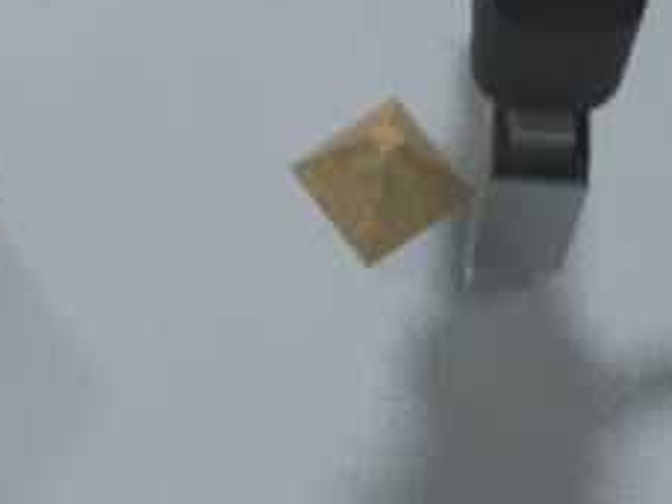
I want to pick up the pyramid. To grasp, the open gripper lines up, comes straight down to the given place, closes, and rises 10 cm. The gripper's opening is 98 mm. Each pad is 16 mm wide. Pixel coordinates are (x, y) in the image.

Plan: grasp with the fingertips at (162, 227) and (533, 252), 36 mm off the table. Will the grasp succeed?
No
